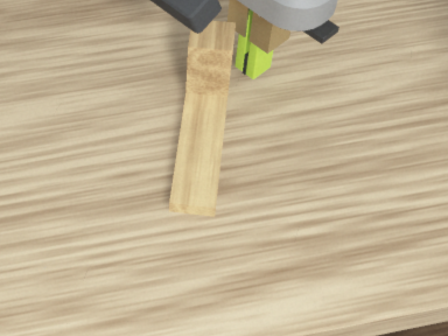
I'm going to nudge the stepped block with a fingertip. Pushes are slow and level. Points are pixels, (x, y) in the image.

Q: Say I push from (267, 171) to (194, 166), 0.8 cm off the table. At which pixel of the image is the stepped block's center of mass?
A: (205, 97)

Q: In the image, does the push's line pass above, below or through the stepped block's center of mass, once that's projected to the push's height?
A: Below it

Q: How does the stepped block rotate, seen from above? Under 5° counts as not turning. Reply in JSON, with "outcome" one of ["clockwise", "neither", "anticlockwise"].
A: {"outcome": "clockwise"}
